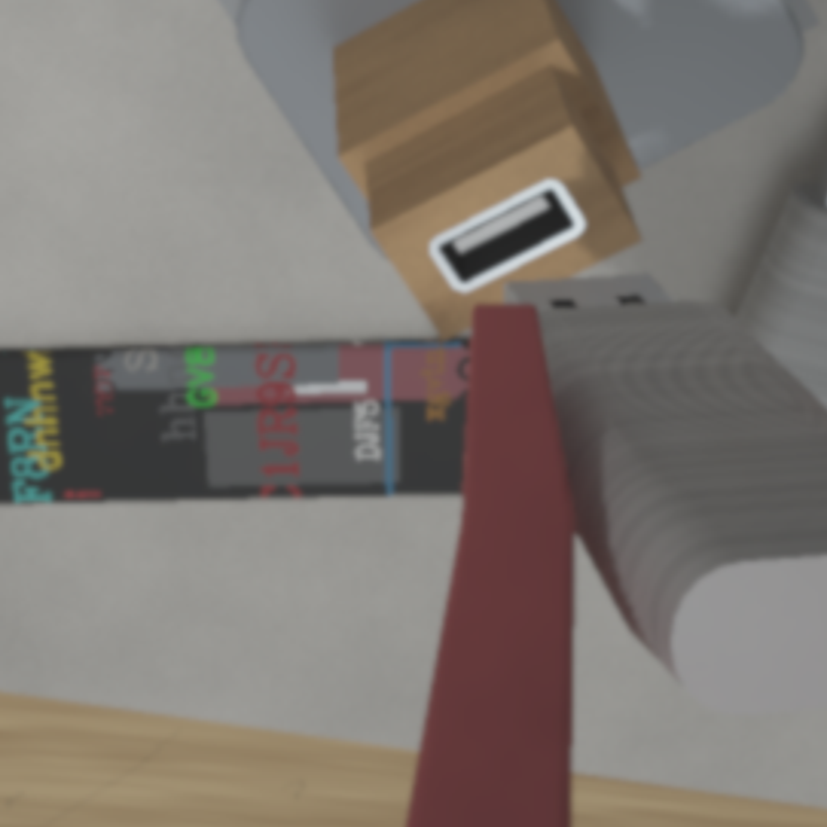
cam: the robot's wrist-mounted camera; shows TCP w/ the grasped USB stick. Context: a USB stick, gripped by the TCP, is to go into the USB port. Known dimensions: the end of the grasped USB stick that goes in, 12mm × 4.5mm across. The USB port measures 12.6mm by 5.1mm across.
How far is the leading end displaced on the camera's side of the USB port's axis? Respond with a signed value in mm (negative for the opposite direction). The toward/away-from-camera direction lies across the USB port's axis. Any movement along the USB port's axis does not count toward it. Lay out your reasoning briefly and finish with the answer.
Leading end at (576, 304), USB port at (506, 236)
Gap along the axis ≈ 21.1 mm
Pushed straight in, it lands at (538, 171)
Its miss has a component of 56.0 px closer to the camera
Scale that way ≈ 9.39 px/mm
Offset = 56.0 / 9.39 = 6.0 mm
Answer: 6.0
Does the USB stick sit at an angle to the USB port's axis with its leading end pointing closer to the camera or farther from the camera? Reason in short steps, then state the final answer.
Leading end at (576, 304)
30 mm back along its center line: (711, 479)
If it were straight, that would be at (659, 587)
The difference has a component of 82.3 px closer to the camera
At about 13.24 px/mm, that's 82.3 / 13.24 = 6.2 mm
Its rear end leans asin(6.2 / 30) = 12° that way, so its leading end points farther from the camera
Answer: farther
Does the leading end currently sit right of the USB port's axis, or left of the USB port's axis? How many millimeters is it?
4.4 mm right
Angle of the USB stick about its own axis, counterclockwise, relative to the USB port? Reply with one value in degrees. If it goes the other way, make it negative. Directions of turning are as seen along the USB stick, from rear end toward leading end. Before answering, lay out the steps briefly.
Across its leading end, its midline runs from (503, 308) to (649, 299)
Matched to the USB port, that would run from (514, 344) to (639, 263)
So it's rolled about 30° clockwise
Answer: -30
